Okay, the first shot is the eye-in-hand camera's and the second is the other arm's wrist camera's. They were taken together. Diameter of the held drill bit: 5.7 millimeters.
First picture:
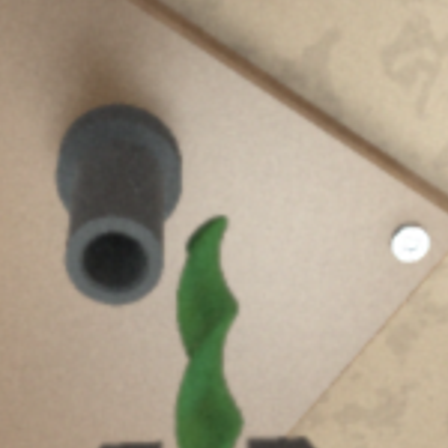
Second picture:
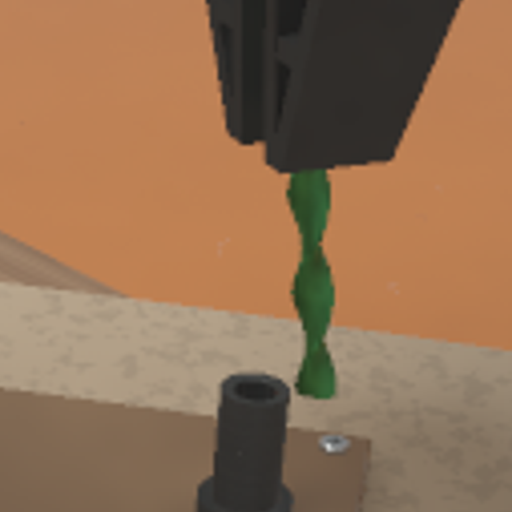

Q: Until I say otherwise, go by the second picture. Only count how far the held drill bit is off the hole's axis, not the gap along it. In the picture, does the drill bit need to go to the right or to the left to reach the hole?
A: It needs to go to the left.
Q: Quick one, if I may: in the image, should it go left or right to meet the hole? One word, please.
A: left
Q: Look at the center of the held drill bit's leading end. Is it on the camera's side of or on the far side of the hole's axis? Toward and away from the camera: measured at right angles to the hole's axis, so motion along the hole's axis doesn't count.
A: Camera's side
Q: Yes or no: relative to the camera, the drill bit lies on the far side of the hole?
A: No
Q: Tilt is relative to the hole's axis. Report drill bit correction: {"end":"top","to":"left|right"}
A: {"end":"top","to":"right"}
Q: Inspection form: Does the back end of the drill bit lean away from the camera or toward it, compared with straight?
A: The back end leans 3° toward the camera.
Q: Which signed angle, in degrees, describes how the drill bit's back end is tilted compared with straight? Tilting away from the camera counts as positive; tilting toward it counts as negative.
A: -3°
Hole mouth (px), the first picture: (114, 262)
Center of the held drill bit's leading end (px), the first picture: (206, 235)
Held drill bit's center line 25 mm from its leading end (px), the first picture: (209, 425)
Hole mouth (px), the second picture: (255, 388)
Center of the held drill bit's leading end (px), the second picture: (316, 393)
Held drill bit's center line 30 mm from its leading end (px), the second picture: (308, 190)
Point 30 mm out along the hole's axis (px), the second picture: (273, 186)
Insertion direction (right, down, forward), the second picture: [-0.03, 0.82, 0.57]
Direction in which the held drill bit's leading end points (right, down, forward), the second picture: [0.10, 0.80, 0.59]
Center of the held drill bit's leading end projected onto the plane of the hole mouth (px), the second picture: (314, 414)
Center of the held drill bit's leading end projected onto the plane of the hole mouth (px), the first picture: (205, 219)
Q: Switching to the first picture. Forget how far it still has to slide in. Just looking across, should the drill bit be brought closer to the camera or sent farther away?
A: farther away
